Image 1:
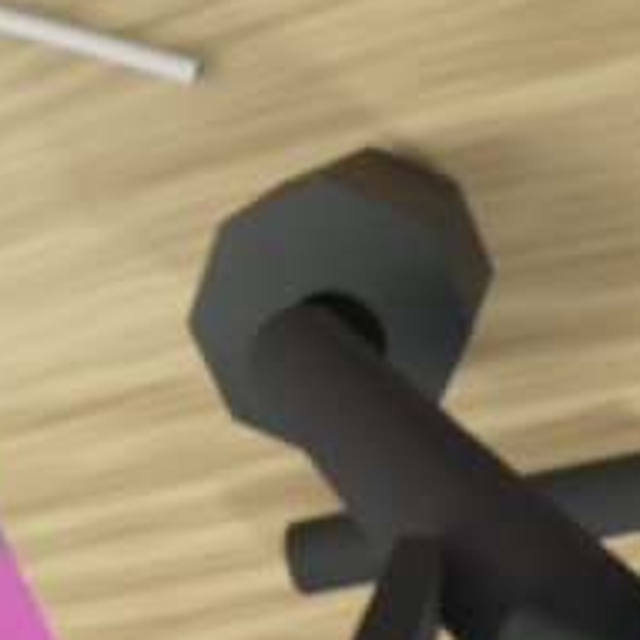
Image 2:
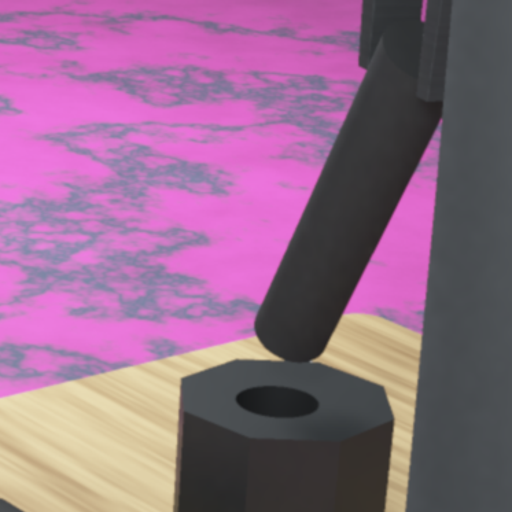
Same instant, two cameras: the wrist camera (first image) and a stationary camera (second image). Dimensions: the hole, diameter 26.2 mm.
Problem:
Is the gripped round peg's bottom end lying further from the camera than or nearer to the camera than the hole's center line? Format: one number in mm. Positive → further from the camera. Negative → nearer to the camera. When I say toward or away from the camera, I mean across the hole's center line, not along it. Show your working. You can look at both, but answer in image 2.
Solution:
Image 2: tip at (290, 332), hole at (277, 401)
Image 1: tip at (300, 358), hole at (332, 343)
Let g be the gap along the axis, d the offset away from image 2's camera, and s the offset to the right in image 2
s ≈ 2.4 mm
In image 2 it looks 21.6 mm out along the axis: 0.93 g + 0.38 d = 21.6
In image 1 it looks -4.0 mm across the axis (right is positive): -0.99 d - 0.12 s = -4.0
Solving: g = 21.7 mm, d = 3.7 mm
Answer: 3.7
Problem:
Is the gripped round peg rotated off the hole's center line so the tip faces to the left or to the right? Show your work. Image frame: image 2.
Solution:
Tip at (290, 332)
50 mm back along its center line: (342, 223)
If it were straight, that would be at (303, 174)
The difference has a component of 42.0 px to the right
At about 3.41 px/mm, that's 42.0 / 3.41 = 12.3 mm
Its rear end leans asin(12.3 / 50) = 14° that way, so its tip points to the left
Answer: left
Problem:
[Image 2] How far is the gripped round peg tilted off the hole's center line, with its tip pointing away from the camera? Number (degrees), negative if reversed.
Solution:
28
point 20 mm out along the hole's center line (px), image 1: (312, 372)
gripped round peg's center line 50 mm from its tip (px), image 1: (381, 444)
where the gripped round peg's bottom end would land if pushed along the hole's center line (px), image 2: (285, 397)
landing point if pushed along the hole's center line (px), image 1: (323, 327)
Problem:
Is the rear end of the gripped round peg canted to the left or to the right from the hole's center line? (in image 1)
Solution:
right
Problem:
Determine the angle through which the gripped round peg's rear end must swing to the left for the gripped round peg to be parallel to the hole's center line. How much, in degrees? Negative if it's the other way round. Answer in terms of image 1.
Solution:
31
